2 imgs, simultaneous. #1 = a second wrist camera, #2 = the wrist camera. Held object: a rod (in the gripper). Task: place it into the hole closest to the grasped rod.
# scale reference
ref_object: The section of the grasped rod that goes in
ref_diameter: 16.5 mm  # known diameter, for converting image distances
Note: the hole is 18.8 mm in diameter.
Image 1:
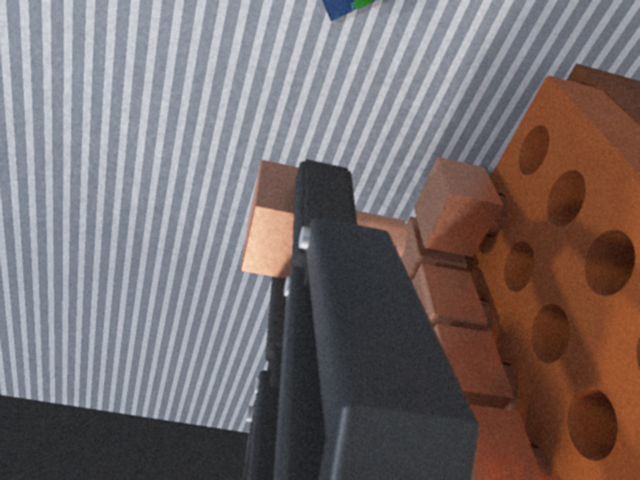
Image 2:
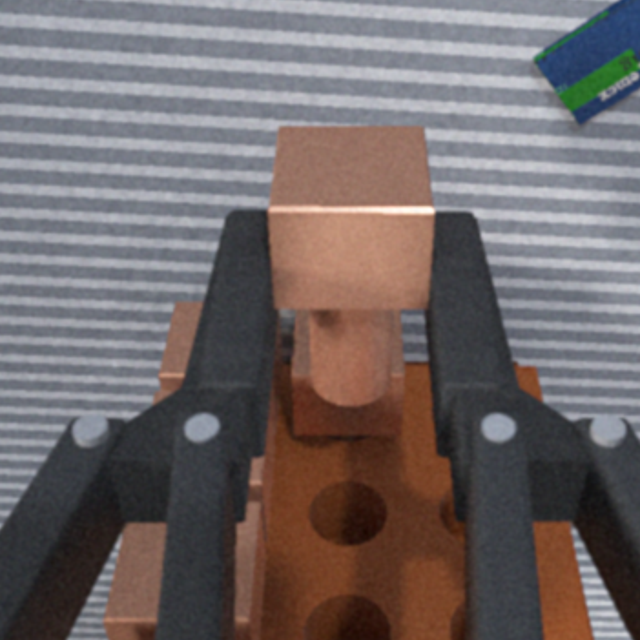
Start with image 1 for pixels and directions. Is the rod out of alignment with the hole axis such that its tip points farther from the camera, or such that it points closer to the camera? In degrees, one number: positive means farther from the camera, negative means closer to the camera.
0.0
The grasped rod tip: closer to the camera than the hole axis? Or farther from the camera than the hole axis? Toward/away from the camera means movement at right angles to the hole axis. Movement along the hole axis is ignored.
Closer
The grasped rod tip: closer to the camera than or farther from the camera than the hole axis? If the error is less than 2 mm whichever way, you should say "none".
none
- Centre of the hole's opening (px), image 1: (518, 266)
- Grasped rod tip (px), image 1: (397, 242)
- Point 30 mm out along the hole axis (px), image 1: (442, 251)
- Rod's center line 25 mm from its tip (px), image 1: (327, 229)
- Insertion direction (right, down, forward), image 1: [0.97, 0.18, 0.17]
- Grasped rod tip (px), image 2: (351, 376)
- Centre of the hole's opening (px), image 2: (348, 512)
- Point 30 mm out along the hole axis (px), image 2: (347, 428)
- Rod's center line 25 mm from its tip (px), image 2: (351, 282)
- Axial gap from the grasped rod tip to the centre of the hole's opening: 0.0472 m
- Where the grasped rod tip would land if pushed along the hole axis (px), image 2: (351, 515)
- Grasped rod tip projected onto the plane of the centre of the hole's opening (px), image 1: (520, 266)
